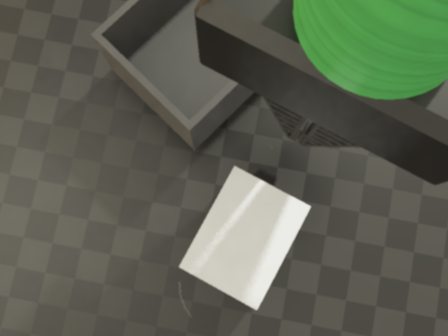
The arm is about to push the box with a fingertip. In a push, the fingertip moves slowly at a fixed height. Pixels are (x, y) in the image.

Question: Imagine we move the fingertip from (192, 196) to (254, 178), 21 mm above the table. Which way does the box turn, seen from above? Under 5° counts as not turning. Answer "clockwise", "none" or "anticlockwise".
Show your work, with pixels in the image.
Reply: In the image, it goes mostly right.
The center of mass is at (244, 237).
The push's line passes above the center of mass.
Pushing right, above the center of mass, turns it clockwise.
Answer: clockwise
